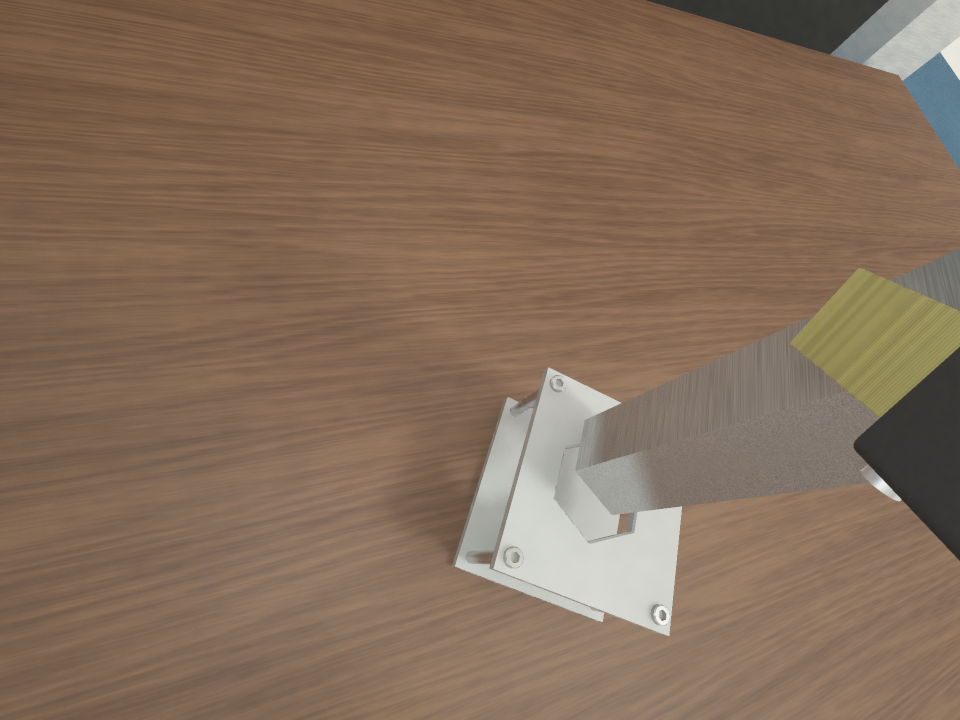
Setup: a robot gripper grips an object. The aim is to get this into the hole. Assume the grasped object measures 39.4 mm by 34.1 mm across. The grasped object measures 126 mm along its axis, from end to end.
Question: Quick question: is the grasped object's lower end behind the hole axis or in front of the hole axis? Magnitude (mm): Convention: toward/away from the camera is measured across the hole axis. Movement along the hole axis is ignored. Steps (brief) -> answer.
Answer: Tip at (619, 461), hole at (599, 489)
Gap along the axis ≈ 13.2 mm
Pushed straight in, it lands at (599, 467)
Its miss has a component of 6.0 px away from the viewer
Scale that way ≈ 2.14 px/mm
Offset = 6.0 / 2.14 = 2.8 mm
Answer: 2.8 mm behind
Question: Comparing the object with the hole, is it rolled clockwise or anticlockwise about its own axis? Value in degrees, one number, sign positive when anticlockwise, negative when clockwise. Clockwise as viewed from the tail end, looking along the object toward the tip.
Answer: 1
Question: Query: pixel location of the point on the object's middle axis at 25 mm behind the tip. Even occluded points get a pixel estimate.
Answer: (667, 448)
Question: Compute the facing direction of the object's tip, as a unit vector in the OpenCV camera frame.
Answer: [-0.36, 0.36, 0.86]
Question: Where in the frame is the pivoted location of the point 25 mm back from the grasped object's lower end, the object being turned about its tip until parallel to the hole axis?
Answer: (667, 448)
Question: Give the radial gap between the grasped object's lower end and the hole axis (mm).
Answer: 8.2
